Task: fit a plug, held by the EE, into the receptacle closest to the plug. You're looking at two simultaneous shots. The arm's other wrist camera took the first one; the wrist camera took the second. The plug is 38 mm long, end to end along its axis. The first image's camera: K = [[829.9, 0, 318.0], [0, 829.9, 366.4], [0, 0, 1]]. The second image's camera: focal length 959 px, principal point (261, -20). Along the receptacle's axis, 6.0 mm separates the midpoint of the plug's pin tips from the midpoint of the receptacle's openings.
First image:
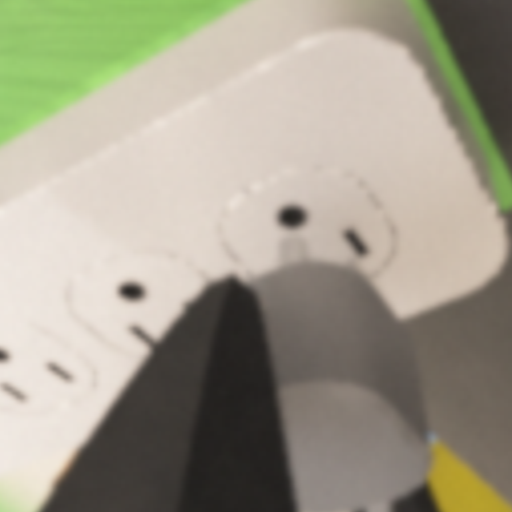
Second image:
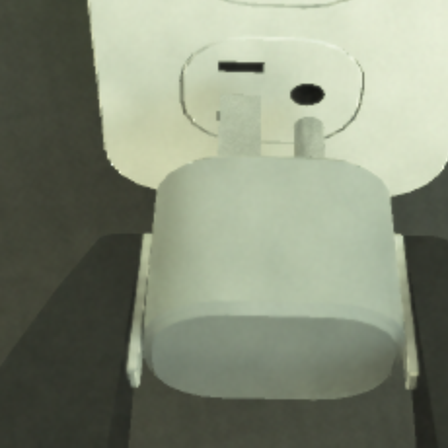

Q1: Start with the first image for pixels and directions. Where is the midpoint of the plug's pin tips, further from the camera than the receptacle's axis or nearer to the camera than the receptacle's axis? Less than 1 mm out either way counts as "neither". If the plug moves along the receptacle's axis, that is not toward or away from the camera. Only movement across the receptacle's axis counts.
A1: neither

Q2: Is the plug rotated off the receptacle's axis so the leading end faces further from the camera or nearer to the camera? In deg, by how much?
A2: 0°
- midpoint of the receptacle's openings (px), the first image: (309, 238)
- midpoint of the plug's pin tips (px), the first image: (310, 264)
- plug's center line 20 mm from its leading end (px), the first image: (316, 358)
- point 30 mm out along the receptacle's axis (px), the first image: (319, 379)
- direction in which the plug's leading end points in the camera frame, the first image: [-0.05, -0.79, 0.61]
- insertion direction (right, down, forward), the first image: [-0.05, -0.79, 0.60]
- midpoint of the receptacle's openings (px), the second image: (271, 93)
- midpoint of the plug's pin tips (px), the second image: (271, 122)
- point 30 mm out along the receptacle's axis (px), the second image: (271, 260)
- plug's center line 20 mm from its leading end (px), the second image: (272, 234)
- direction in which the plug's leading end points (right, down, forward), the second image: [0.00, -0.70, 0.72]
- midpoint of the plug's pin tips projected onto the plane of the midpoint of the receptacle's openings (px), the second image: (271, 92)
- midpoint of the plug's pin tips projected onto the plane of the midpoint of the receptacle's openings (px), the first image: (309, 239)
